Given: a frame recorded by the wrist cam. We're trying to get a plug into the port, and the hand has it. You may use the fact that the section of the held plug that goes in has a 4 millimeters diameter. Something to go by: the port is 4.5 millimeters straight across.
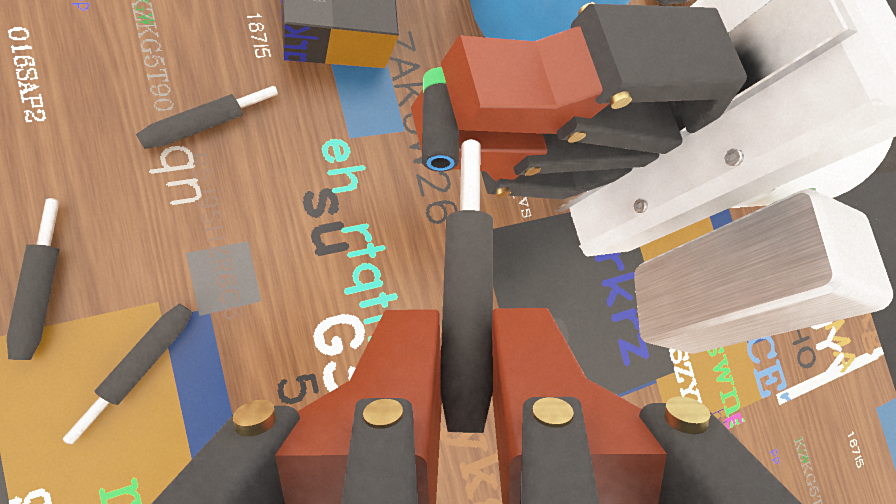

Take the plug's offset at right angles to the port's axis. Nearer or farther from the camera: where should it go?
farther
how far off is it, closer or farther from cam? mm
closer, 8.0 mm
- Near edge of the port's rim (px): (440, 157)
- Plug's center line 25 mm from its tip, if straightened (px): (473, 252)
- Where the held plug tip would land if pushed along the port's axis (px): (471, 142)
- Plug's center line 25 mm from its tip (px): (468, 253)
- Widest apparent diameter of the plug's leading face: 13 px
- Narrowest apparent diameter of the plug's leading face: 7 px
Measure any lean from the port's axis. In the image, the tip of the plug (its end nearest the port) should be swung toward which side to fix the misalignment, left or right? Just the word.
left
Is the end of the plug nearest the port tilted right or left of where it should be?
right
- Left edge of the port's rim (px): (430, 163)
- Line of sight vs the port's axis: 58.4°
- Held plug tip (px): (471, 143)
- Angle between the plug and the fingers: 47.2°
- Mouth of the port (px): (440, 163)
